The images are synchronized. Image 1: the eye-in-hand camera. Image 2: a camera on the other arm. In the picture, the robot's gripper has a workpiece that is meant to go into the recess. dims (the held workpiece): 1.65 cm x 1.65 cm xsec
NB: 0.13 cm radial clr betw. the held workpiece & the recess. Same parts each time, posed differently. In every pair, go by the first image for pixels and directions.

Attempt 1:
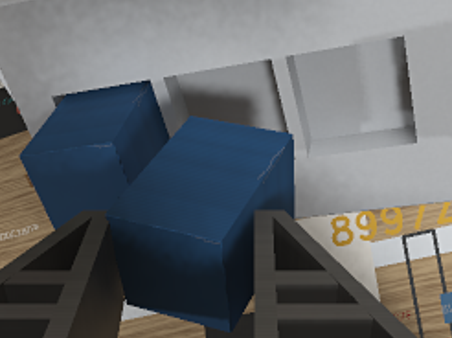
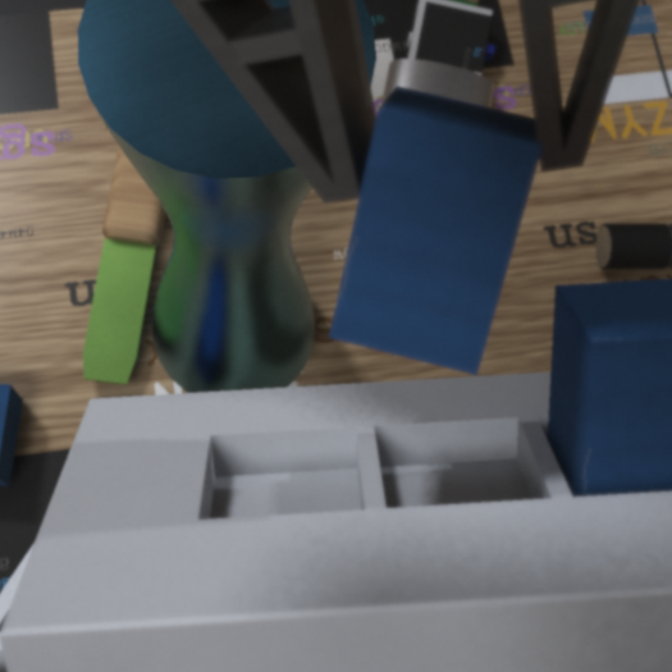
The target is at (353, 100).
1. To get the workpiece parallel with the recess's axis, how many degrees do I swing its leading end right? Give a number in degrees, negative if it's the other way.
-13
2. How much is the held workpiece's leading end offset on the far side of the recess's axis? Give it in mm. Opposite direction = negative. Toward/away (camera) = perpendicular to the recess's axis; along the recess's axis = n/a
6.6
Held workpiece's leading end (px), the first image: (244, 170)
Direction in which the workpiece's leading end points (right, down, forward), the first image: [0.38, -0.65, 0.66]
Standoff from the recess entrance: 17.6 mm

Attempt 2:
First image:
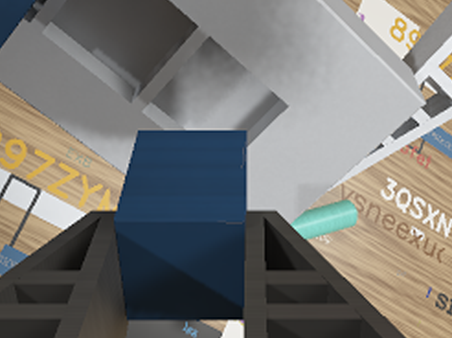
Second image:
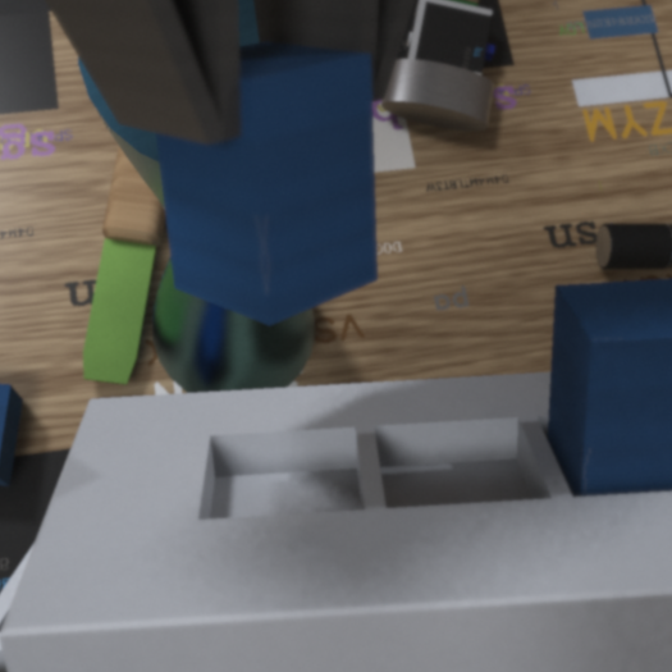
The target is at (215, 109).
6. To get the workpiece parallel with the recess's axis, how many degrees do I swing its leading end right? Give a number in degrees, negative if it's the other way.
0
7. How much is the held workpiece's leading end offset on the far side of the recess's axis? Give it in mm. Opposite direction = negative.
1.5
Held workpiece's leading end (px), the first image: (195, 178)
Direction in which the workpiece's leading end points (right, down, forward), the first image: [0.00, -0.60, 0.80]
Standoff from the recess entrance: 23.4 mm

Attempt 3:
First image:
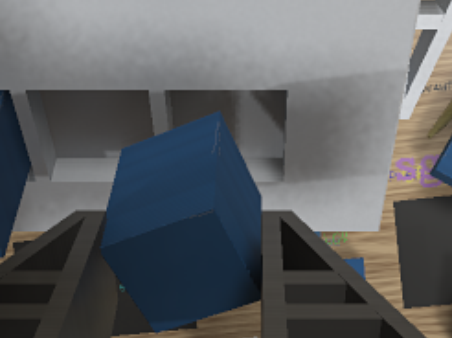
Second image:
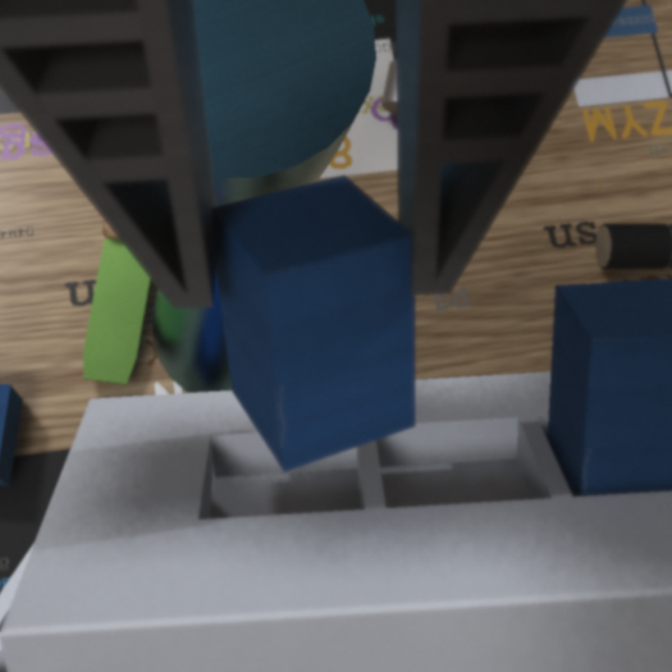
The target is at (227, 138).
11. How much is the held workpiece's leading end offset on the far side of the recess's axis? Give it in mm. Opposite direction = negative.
0.8
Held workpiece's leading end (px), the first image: (193, 172)
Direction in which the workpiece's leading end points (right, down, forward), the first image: [-0.01, -0.64, 0.77]
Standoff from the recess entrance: 7.9 mm

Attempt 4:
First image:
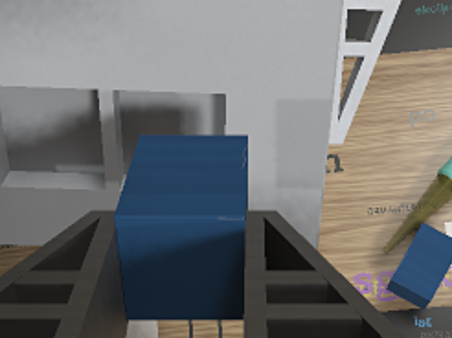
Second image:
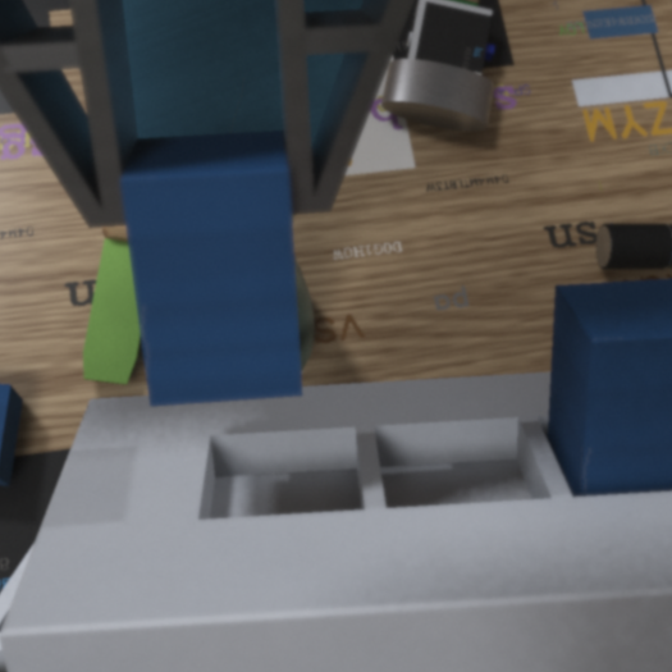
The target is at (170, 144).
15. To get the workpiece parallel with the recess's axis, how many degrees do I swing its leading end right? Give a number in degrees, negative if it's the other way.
0
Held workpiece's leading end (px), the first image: (196, 182)
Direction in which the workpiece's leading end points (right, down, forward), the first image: [0.01, -0.56, 0.83]
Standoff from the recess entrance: 14.5 mm
